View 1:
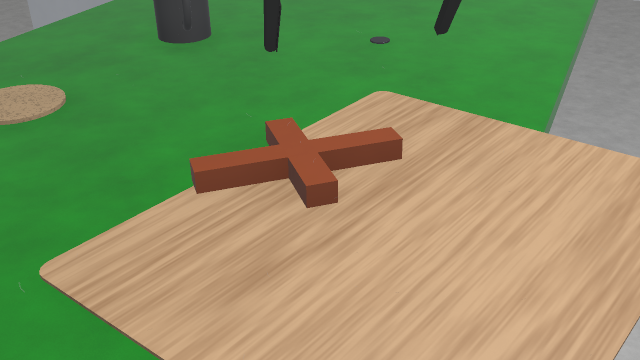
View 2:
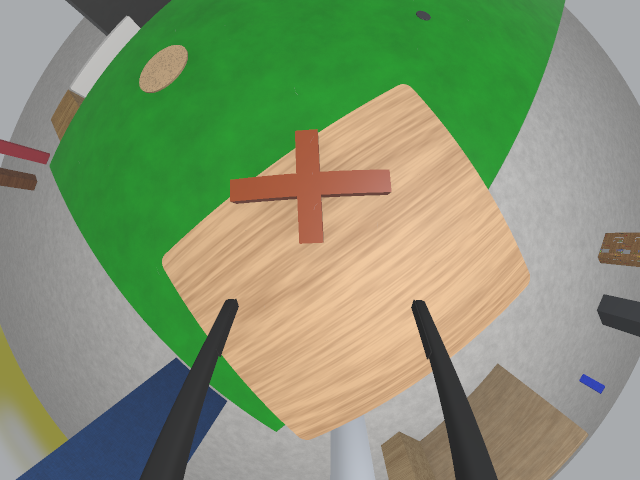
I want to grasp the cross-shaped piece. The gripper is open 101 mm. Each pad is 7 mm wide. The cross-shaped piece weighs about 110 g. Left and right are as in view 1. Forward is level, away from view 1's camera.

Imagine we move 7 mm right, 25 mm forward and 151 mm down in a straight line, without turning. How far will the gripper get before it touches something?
About 133 mm
